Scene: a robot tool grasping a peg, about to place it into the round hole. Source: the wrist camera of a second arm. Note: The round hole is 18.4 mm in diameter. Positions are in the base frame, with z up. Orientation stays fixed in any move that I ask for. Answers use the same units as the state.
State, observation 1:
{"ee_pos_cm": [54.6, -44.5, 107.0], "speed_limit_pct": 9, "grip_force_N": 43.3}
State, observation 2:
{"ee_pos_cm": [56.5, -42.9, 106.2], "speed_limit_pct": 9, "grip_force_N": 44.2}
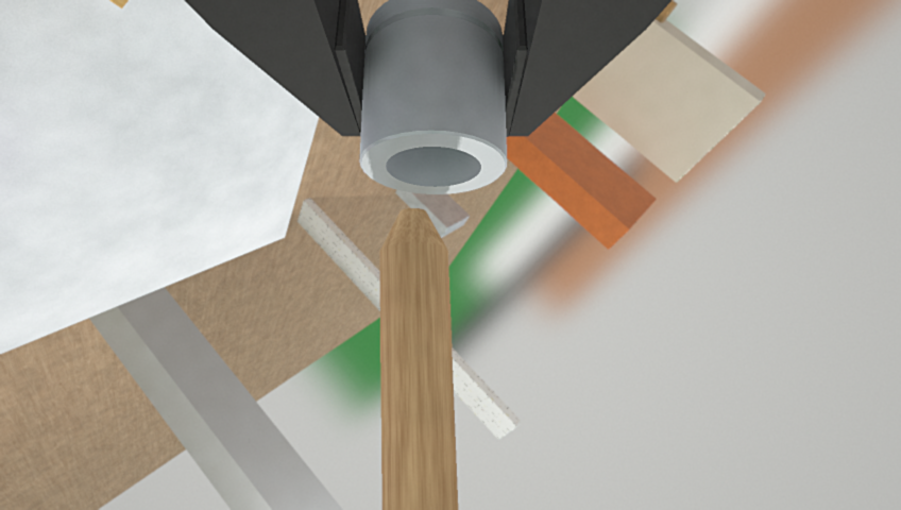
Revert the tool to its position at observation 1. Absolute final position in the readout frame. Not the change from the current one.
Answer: [54.6, -44.5, 107.0]
